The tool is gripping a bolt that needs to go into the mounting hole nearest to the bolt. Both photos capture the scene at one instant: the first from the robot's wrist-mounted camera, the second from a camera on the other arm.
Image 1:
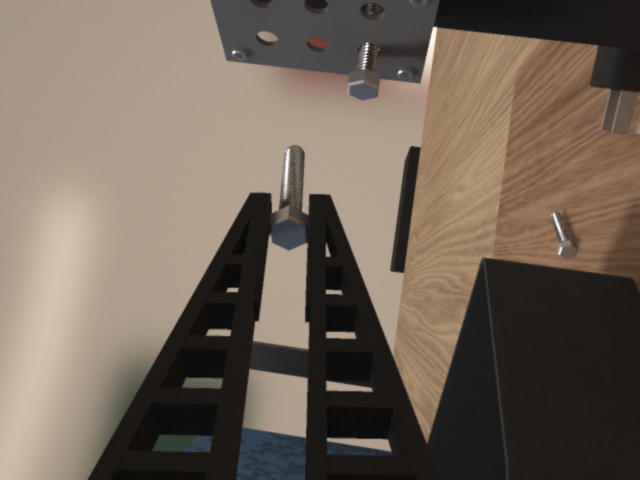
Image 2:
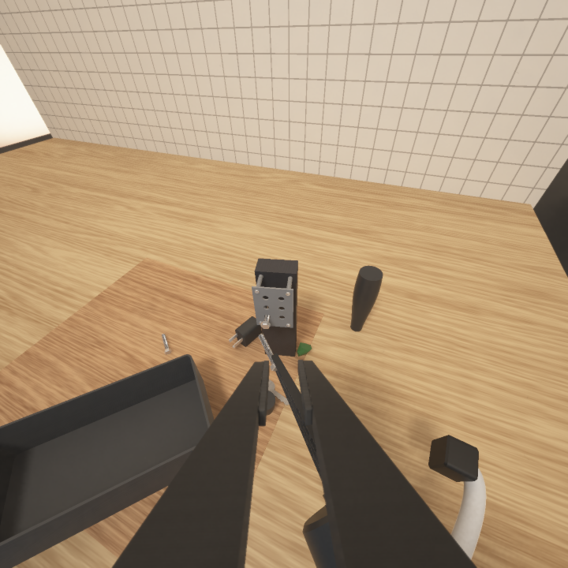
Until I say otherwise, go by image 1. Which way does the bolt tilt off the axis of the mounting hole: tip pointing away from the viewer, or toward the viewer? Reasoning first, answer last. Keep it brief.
If it were straight, the bolt would be seen about 63° from end-on
It's seen about 29° from end-on
Its rear end leans 63 - 29 = 34° toward the viewer, so its tip points away from the viewer
Answer: away
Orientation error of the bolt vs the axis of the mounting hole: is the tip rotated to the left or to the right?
left
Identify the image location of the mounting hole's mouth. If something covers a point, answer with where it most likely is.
(317,44)
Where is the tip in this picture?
(294,153)
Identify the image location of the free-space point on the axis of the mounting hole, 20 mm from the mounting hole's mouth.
(307,99)
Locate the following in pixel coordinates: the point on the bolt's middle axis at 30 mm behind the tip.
(290,212)
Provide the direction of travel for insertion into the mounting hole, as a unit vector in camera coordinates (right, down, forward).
[0.15, -0.93, 0.33]
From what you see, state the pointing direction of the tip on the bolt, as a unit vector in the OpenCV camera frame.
[0.01, -0.61, 0.79]
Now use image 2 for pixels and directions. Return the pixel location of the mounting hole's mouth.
(266,307)
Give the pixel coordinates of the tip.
(260,335)
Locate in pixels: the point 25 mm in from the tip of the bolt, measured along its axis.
(270,355)
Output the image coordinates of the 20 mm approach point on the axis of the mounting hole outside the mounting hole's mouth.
(263,321)
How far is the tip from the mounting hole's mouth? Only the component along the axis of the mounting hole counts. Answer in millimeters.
38.9 mm
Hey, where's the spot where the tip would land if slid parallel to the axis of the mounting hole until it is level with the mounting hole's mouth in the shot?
(266,307)
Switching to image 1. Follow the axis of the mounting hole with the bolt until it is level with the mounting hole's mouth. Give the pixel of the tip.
(315,43)
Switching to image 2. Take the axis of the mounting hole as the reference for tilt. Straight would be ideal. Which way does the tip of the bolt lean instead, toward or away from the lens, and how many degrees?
Toward the lens, 2°
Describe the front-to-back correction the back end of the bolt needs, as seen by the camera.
Leaning toward the camera
